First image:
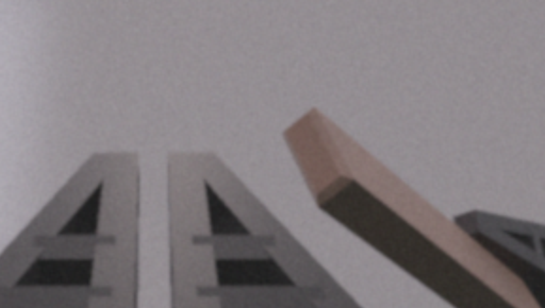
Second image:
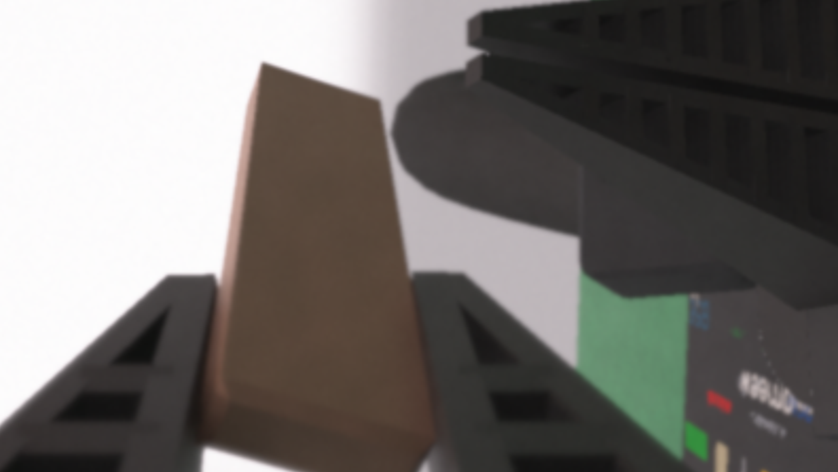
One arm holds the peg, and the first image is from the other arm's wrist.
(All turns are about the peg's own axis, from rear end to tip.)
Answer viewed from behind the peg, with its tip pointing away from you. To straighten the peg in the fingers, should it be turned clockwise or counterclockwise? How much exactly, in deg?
counterclockwise, 20.0 degrees
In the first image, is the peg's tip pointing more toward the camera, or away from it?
toward
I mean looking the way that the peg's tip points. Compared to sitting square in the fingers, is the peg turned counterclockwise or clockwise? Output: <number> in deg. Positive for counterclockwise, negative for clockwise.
-20.0
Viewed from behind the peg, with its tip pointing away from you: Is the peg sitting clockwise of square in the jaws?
yes
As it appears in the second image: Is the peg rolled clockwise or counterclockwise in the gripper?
clockwise
